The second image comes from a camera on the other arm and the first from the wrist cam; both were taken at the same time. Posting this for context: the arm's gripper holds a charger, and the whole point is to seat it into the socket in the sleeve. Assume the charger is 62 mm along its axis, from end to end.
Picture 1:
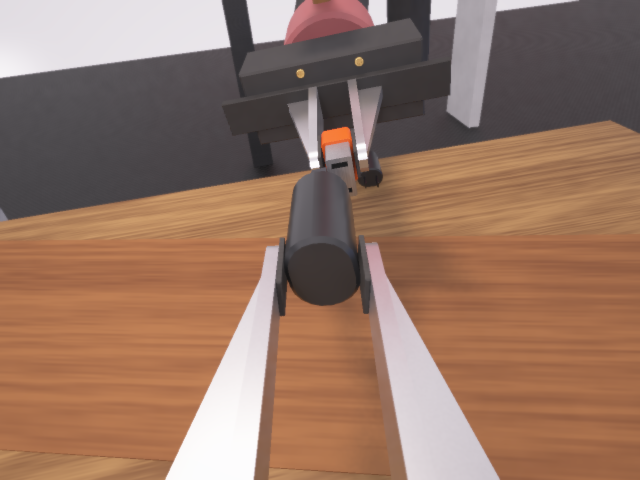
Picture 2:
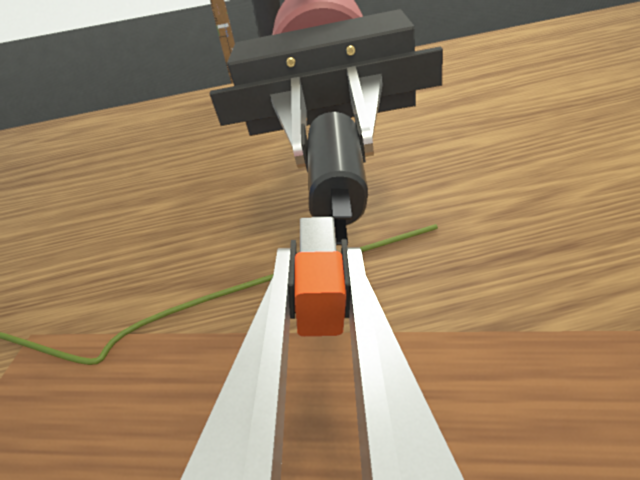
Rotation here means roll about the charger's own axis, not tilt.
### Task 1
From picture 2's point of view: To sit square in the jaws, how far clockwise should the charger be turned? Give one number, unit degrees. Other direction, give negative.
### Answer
-12.1
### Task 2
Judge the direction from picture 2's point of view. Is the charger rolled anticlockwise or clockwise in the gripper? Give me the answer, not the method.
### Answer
clockwise
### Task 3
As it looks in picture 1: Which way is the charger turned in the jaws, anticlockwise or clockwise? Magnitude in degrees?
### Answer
12.1° anticlockwise
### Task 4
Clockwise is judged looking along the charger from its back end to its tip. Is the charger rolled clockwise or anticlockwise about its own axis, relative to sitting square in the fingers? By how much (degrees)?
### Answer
12.1° anticlockwise
